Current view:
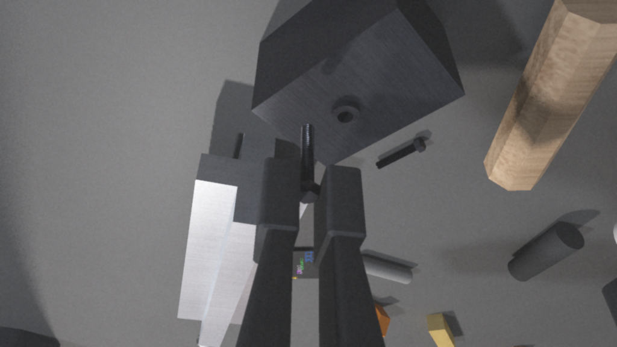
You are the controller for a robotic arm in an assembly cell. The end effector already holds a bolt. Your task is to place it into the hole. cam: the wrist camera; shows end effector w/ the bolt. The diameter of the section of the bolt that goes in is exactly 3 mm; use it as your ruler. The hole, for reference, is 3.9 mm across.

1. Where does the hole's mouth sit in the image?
[345, 117]
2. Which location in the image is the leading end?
[307, 127]
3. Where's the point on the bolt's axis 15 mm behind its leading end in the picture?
[307, 181]
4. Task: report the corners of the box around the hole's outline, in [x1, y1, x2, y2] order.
[337, 111, 353, 122]
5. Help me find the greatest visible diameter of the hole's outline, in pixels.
16 px
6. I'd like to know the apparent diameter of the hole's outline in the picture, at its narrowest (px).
11 px
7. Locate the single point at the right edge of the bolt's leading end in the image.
[314, 127]
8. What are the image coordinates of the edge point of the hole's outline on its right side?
[353, 117]
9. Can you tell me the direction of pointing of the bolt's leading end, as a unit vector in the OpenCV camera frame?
[0.01, -0.79, 0.62]
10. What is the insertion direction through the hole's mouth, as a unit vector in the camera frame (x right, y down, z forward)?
[0.01, -0.79, 0.62]
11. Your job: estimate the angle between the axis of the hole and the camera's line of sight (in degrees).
45°
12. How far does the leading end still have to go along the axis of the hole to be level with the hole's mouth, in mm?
7.4 mm
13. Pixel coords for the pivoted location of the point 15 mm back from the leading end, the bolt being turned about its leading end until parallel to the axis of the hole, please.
[307, 181]
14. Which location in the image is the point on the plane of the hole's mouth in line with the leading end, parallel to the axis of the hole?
[308, 104]
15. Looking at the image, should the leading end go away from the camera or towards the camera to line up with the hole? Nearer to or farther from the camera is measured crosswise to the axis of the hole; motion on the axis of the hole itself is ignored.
Away
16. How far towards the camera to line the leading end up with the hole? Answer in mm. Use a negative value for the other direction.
-4.5
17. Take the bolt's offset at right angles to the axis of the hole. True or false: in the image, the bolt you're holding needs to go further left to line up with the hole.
False
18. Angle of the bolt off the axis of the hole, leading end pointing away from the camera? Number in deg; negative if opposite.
0
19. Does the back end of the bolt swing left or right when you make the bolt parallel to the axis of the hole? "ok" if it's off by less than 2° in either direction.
ok
